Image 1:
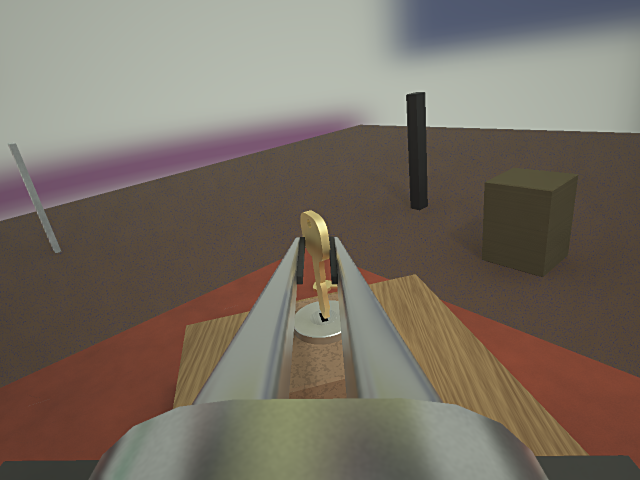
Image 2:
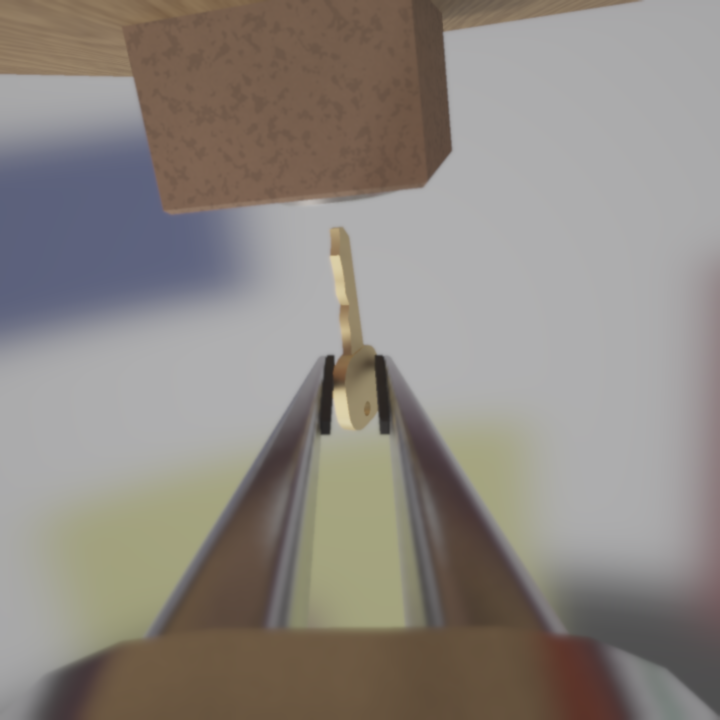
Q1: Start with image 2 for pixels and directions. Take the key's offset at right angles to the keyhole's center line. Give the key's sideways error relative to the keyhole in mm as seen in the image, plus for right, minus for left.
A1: -2 mm
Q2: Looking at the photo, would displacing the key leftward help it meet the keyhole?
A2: No
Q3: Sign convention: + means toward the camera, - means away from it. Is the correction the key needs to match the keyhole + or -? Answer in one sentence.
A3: The correction is -.
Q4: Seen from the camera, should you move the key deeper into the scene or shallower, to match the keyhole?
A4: Deeper
